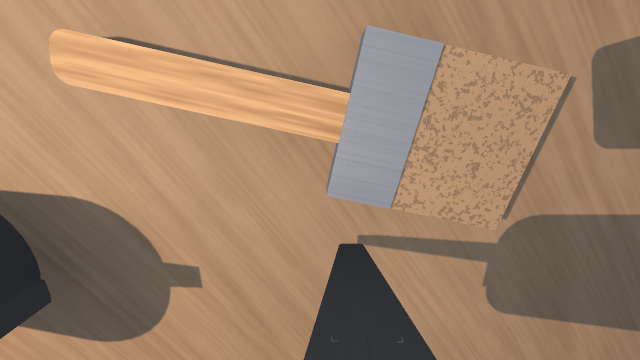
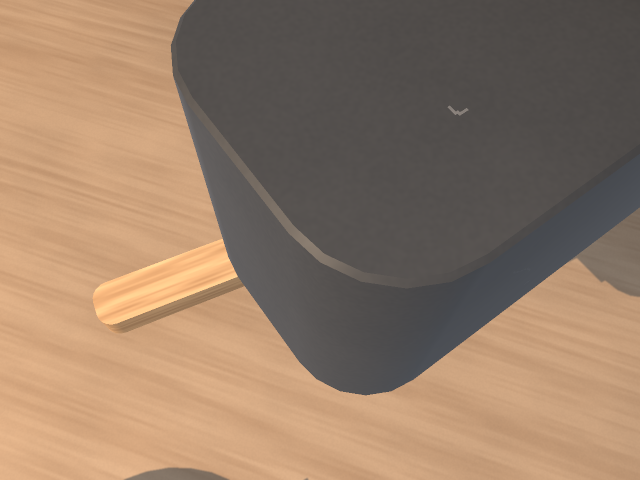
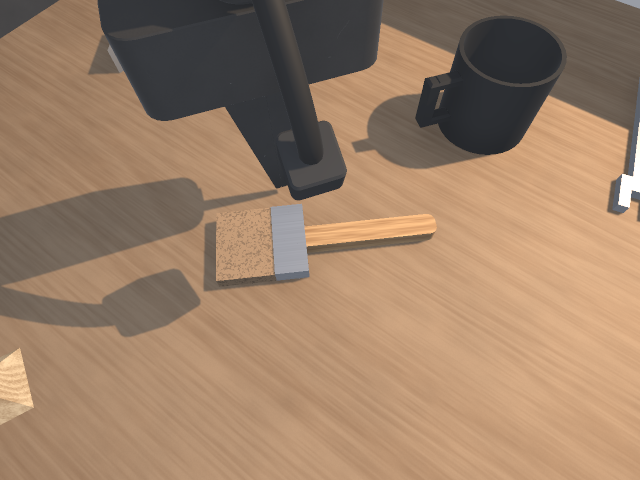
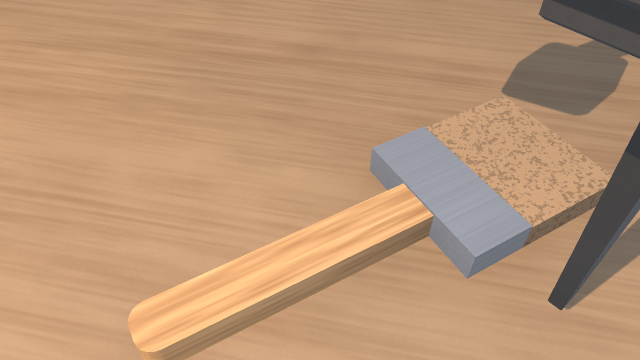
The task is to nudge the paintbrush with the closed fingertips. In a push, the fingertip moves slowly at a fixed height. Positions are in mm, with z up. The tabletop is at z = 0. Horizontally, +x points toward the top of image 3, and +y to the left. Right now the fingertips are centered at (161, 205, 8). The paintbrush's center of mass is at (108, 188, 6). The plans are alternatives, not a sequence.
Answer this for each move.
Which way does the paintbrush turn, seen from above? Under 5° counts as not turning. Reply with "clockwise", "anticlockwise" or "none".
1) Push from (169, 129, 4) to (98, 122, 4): clockwise
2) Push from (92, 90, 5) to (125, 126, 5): anticlockwise
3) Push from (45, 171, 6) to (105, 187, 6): none
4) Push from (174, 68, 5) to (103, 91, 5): clockwise
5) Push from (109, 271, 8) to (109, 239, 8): none
